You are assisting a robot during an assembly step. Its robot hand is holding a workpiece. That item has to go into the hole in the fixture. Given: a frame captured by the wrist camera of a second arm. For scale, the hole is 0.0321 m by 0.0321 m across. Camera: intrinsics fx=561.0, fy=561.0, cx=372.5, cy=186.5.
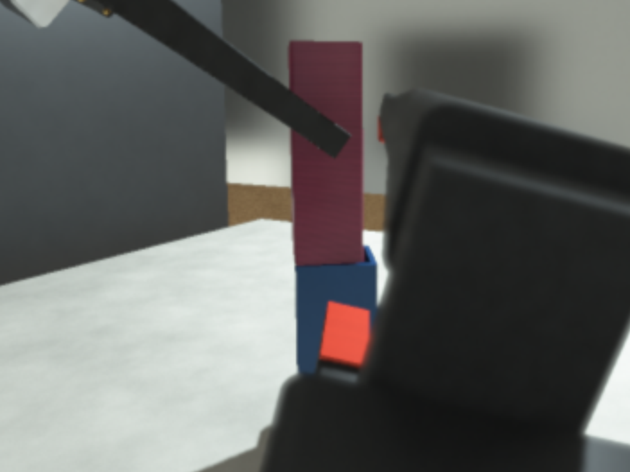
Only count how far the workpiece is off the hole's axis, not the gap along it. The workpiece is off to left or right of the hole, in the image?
Left
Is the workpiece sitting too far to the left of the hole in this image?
Yes
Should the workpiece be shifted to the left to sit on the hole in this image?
No
